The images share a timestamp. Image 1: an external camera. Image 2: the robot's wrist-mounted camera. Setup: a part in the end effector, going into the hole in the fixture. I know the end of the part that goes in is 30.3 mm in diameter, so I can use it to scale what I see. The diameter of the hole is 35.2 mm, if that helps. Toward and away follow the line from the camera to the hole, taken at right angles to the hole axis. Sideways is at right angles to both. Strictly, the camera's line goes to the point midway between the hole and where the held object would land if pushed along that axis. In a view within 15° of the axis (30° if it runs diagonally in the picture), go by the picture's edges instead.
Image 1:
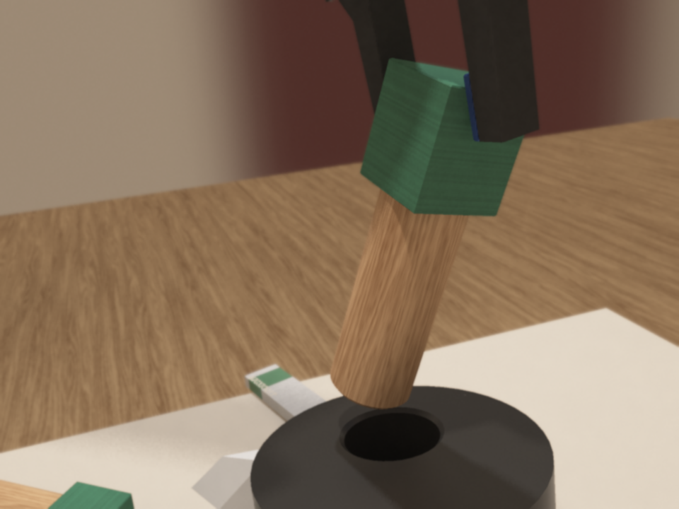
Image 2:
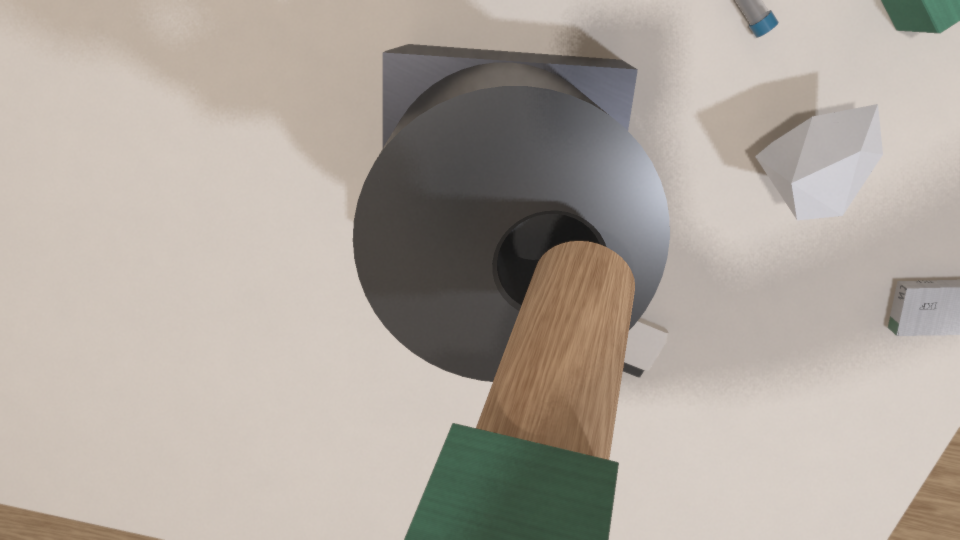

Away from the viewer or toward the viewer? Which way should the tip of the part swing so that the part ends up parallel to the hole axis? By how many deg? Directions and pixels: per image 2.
away, 6°
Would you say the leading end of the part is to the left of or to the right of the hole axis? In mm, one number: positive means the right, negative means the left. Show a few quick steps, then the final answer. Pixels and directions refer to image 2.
Tip at (584,279), hole at (550,266)
Gap along the axis ≈ 16.0 mm
Pushed straight in, it lands at (576,259)
Its miss has a component of 26.8 px to the right
Scale that way ≈ 3.07 px/mm
Offset = 26.8 / 3.07 = 8.7 mm
=> 8.7
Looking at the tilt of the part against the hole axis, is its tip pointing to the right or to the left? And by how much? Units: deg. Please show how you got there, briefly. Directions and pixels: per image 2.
Tip at (584,279)
50 mm back along its center line: (553,399)
If it were straight, that would be at (620,368)
The difference has a component of 74.8 px to the left
At about 4.26 px/mm, that's 74.8 / 4.26 = 17.6 mm
Its tail end leans asin(17.6 / 50) = 21° that way, so its tip points to the right
=> right, 21°
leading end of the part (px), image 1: (368,386)
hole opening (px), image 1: (391,432)
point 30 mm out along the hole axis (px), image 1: (383,356)
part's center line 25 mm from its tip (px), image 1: (386,328)
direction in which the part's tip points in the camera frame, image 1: [-0.23, 0.89, 0.38]
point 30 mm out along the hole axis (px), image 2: (562,307)
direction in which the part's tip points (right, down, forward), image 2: [0.28, -0.57, 0.77]
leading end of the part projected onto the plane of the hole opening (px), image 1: (373,425)
